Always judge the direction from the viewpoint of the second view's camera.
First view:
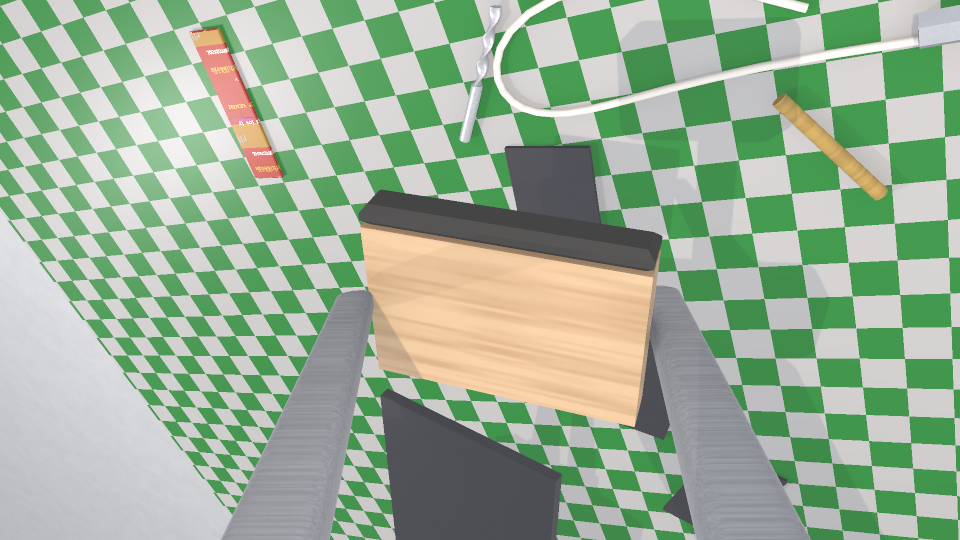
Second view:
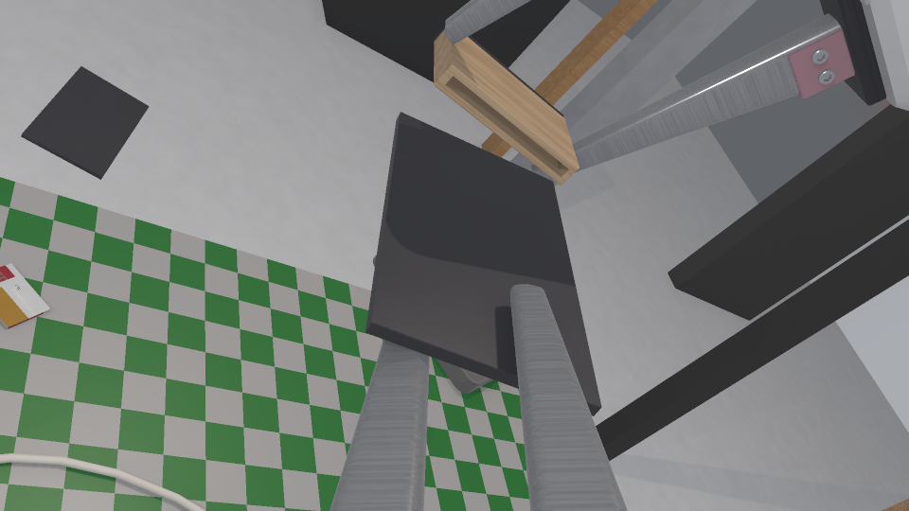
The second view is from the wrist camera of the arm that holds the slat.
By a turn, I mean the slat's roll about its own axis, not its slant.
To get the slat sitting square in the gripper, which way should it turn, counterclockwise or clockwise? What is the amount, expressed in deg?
counterclockwise, 29 degrees
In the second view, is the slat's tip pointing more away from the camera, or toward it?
away
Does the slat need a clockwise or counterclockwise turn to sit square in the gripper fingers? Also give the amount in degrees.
counterclockwise, 29 degrees
